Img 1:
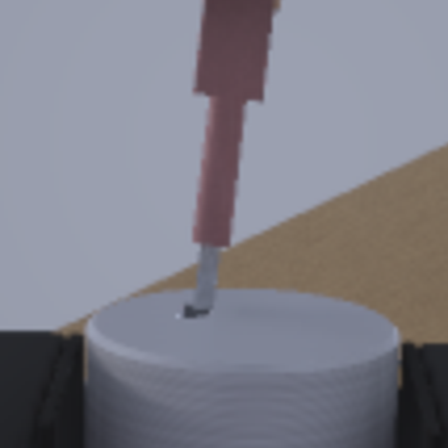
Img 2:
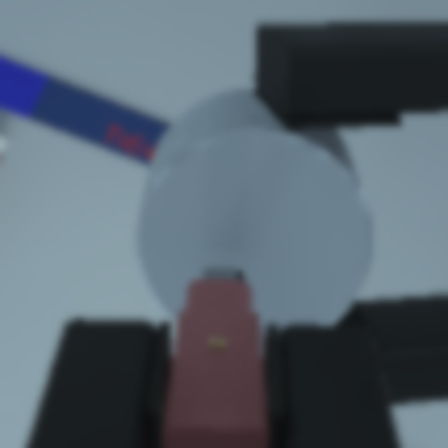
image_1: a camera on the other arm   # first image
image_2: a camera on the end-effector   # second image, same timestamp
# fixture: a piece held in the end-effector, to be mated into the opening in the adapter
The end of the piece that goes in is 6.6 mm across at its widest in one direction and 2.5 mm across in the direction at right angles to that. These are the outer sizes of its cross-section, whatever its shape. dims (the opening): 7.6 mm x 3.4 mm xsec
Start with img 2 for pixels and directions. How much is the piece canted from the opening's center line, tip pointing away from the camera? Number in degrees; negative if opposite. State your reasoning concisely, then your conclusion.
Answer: If it were straight, the piece would be seen about 24° from end-on
It's seen about 19° from end-on
Its tail end leans 24 - 19 = 5° nearer to the camera, so its tip points further from the camera
So: 5
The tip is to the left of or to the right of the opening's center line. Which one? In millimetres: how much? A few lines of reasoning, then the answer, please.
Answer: Tip at x=219, y=276, opening at x=224, y=280
Gap along the axis ≈ 0.6 mm
Pushed straight in, it lands at x=219, y=274
Its miss has a component of 4.4 px to the left
Scale that way ≈ 6.1 px/mm
Offset = 4.4 / 6.1 = 0.7 mm
So: 0.7 mm left
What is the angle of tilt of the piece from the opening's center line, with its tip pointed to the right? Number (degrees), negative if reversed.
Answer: 0
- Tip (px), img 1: x=204, y=304
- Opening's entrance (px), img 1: x=195, y=310
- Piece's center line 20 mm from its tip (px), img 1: x=222, y=152
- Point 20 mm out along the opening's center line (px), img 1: x=199, y=156
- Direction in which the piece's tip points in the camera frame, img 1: [-0.12, 0.99, 0.08]
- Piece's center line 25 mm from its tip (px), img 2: x=218, y=335
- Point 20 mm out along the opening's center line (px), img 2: x=222, y=338
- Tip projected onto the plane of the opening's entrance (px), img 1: x=204, y=309
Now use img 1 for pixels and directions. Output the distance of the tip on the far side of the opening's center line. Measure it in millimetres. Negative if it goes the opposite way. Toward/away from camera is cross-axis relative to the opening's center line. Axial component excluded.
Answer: 0.7
